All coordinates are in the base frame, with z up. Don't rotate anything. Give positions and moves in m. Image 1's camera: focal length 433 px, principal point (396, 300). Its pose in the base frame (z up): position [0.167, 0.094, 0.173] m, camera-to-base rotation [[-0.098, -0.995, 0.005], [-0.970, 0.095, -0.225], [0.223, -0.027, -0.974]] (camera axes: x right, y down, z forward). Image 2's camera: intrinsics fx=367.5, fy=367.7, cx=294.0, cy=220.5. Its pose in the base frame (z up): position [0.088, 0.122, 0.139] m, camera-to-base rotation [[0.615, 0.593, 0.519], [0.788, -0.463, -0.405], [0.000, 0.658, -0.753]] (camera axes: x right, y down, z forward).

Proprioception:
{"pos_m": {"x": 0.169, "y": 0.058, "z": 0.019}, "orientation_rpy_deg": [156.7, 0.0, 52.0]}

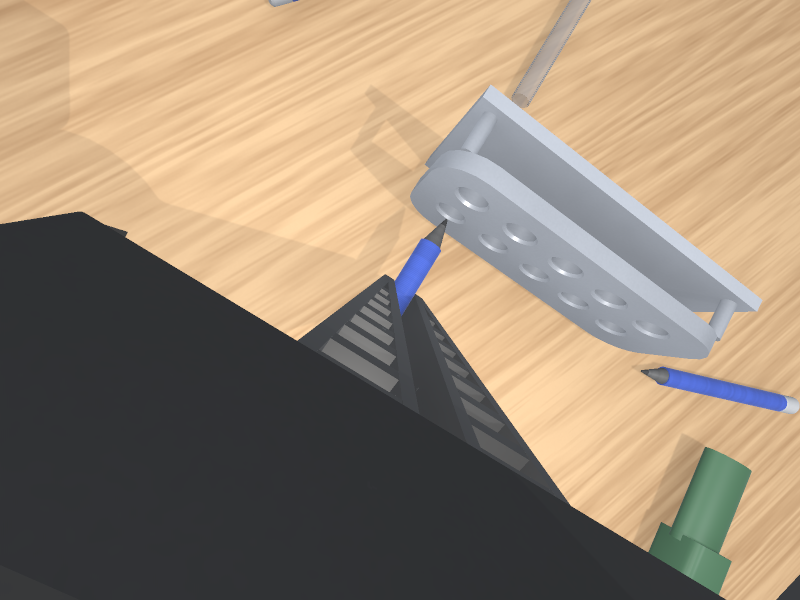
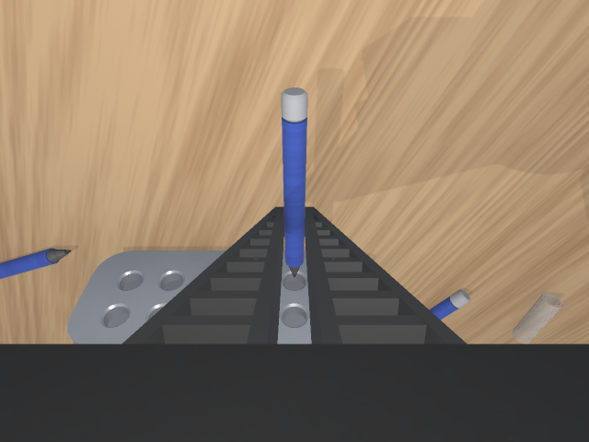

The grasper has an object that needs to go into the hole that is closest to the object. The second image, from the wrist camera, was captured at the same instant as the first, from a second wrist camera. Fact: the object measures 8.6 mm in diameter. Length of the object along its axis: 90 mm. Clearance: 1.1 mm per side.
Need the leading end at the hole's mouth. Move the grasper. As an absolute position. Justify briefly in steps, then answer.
Now at {"x": 0.169, "y": 0.058, "z": 0.019}
Move by {"x": 0.002, "y": -0.002, "z": 0.000}
x: 0.169 + 0.002 = 0.171
y: 0.058 - 0.002 = 0.056
z: 0.019 + 0.000 = 0.019
Final answer: {"x": 0.171, "y": 0.056, "z": 0.019}
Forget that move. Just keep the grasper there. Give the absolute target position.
{"x": 0.169, "y": 0.058, "z": 0.019}
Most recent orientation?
[156.7, 0.0, 52.0]
